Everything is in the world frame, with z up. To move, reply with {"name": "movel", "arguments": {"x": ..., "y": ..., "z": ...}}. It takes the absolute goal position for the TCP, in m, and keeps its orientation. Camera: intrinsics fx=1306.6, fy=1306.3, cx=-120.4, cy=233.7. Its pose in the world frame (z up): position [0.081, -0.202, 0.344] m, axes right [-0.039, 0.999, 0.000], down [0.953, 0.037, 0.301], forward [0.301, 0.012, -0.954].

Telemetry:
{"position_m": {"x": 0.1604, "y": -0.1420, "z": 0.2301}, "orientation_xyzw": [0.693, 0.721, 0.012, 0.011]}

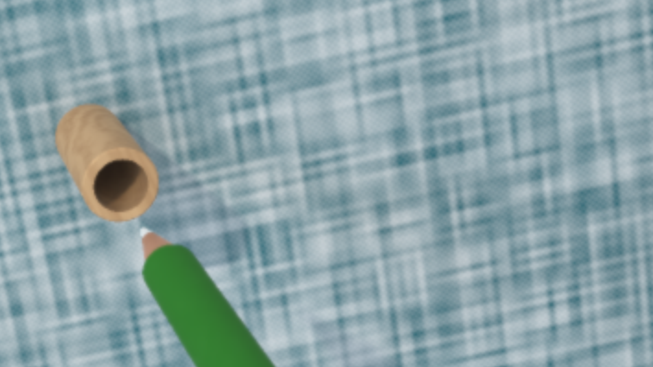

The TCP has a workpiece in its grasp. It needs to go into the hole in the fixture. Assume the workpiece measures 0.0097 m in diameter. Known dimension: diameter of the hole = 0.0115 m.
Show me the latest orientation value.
[0.693, 0.721, 0.012, 0.011]
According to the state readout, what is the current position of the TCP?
{"x": 0.1604, "y": -0.1420, "z": 0.2301}
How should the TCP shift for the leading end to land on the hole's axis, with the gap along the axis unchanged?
{"name": "movel", "arguments": {"x": 0.1604, "y": -0.1408, "z": 0.2301}}
